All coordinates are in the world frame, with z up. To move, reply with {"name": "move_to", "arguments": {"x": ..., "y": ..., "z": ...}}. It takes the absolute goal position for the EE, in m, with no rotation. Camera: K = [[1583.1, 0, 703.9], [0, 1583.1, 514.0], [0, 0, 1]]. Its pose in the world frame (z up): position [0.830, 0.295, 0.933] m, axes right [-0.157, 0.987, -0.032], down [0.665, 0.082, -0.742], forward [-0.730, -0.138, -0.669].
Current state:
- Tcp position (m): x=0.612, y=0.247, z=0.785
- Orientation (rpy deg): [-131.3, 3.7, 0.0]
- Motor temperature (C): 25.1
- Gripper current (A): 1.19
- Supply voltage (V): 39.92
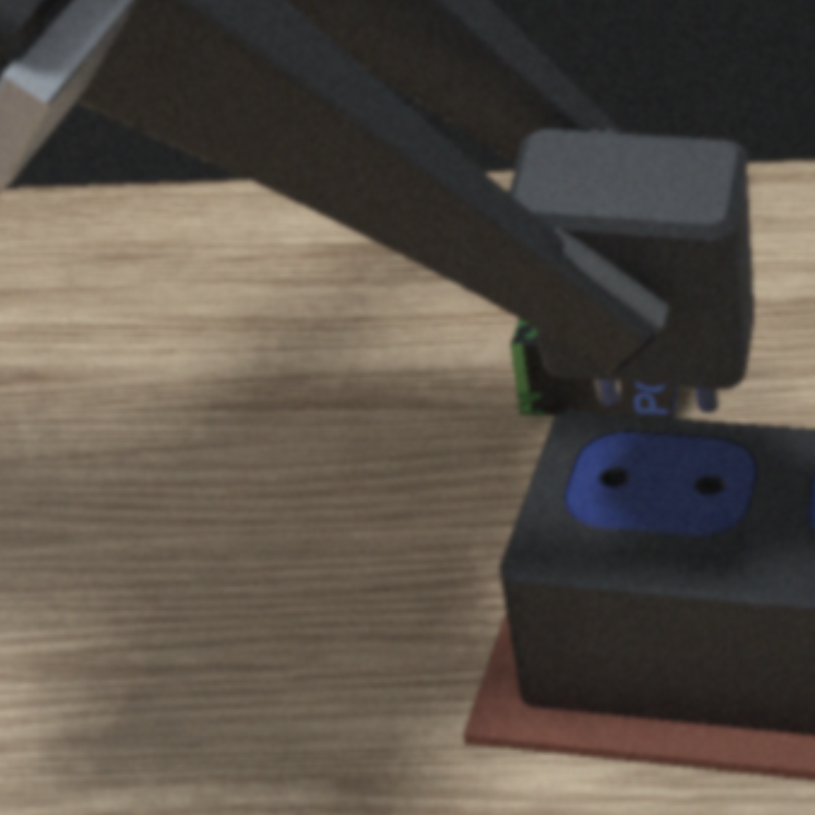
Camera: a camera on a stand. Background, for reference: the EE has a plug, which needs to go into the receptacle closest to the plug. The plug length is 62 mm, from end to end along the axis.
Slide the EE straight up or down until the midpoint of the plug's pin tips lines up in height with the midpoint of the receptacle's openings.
{"name": "move_to", "arguments": {"x": 0.612, "y": 0.247, "z": 0.767}}
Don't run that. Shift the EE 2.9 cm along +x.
{"name": "move_to", "arguments": {"x": 0.641, "y": 0.247, "z": 0.785}}
